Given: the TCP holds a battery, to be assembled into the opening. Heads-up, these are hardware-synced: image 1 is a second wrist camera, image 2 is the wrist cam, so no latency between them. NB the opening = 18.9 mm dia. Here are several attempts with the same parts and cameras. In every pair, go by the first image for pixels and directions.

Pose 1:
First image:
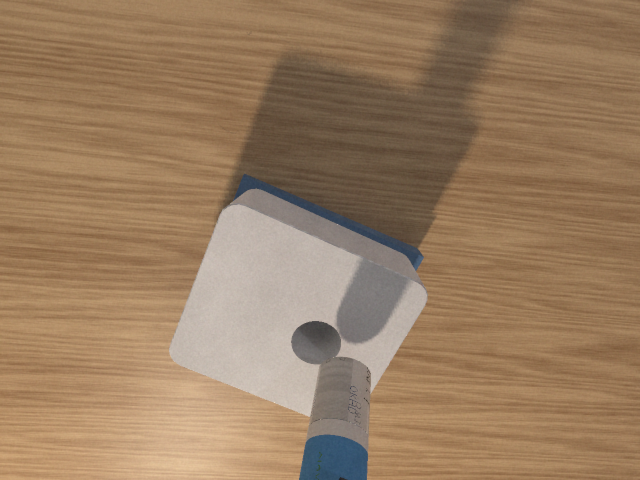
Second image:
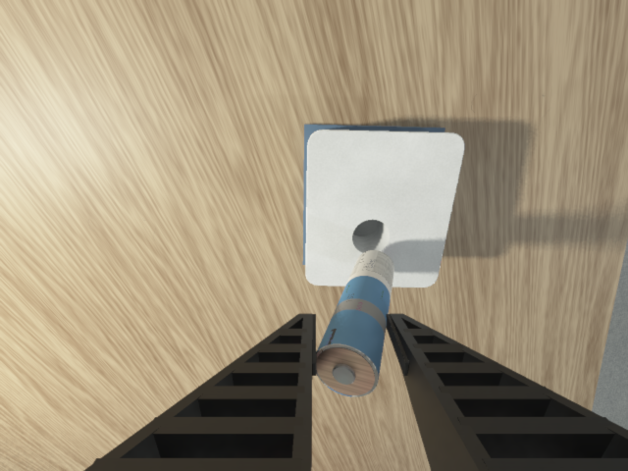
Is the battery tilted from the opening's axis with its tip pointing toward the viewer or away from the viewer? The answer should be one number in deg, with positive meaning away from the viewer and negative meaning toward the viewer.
-17.5

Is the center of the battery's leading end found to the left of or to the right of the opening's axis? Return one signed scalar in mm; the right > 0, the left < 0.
10.4
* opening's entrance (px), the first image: (316, 343)
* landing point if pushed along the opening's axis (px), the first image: (343, 352)
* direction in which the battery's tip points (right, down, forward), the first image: [0.16, -0.56, 0.81]

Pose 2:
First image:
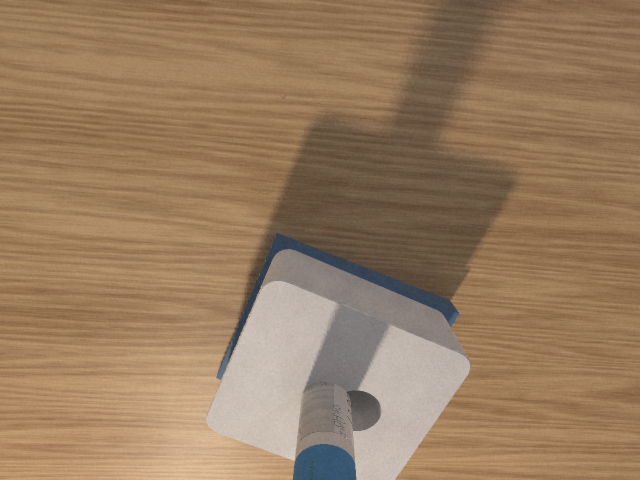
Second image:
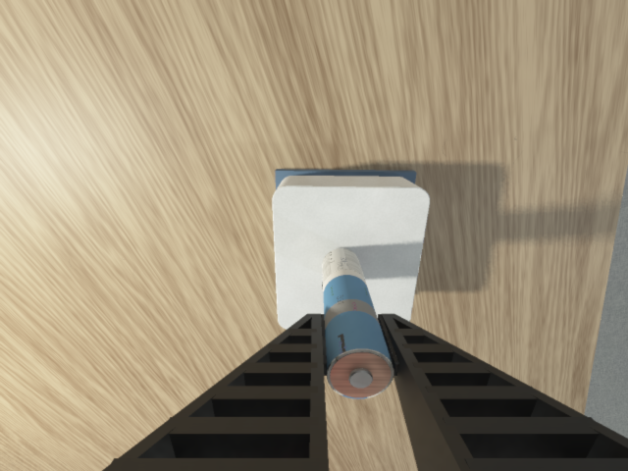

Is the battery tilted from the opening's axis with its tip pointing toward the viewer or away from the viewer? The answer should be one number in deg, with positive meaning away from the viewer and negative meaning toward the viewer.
0.1

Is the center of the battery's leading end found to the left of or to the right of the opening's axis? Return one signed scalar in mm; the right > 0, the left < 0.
-11.0
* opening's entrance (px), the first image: (355, 411)
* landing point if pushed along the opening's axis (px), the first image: (325, 401)
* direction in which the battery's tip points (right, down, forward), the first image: [0.03, -0.30, 0.95]

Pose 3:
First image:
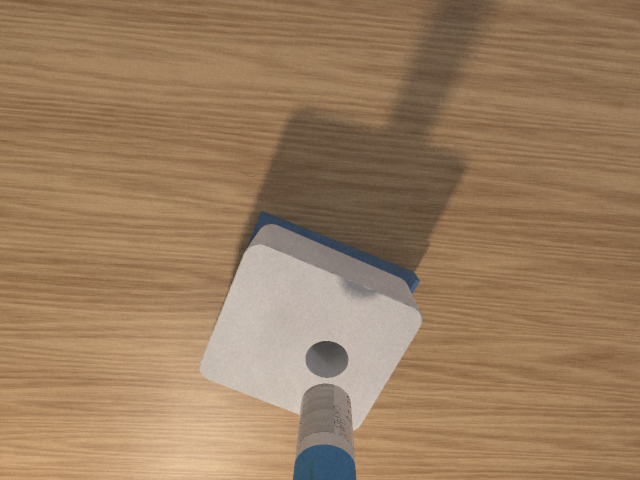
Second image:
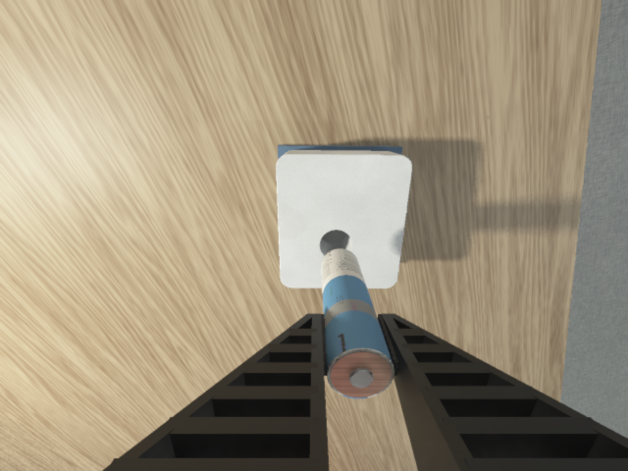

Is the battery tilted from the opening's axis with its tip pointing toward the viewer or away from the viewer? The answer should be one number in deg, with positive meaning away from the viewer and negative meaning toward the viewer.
0.0

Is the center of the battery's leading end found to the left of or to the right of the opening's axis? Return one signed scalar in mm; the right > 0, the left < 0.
0.0
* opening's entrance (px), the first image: (326, 359)
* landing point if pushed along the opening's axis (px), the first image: (326, 359)
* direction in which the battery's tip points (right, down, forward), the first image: [0.04, -0.29, 0.96]

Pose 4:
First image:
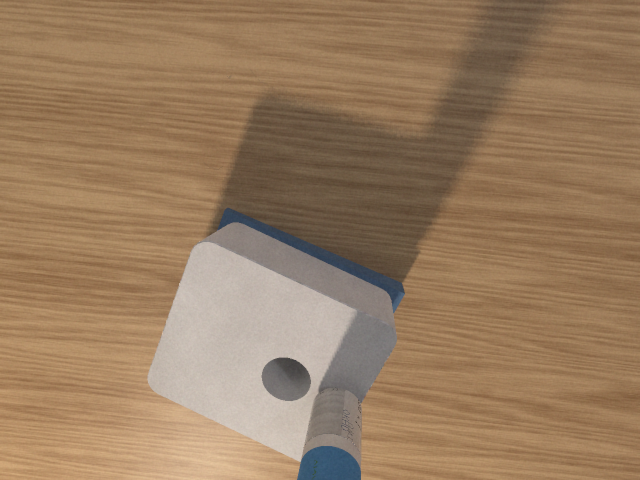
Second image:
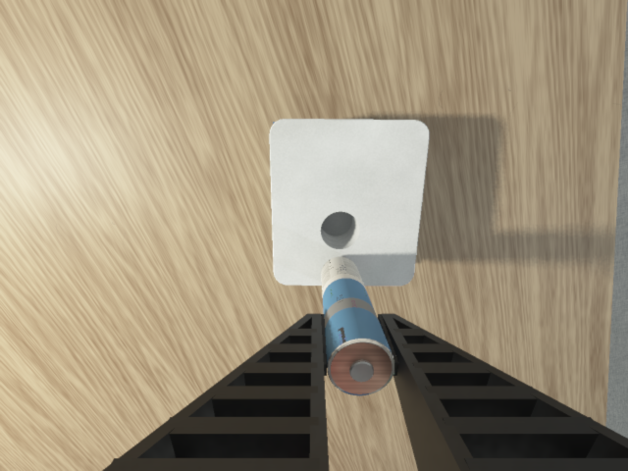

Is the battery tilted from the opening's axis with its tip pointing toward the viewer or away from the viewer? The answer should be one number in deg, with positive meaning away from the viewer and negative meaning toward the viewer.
0.0

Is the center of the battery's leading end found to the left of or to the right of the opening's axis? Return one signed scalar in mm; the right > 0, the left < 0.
20.8
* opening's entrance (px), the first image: (286, 379)
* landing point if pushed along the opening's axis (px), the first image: (337, 403)
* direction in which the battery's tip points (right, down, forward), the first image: [0.13, -0.25, 0.96]
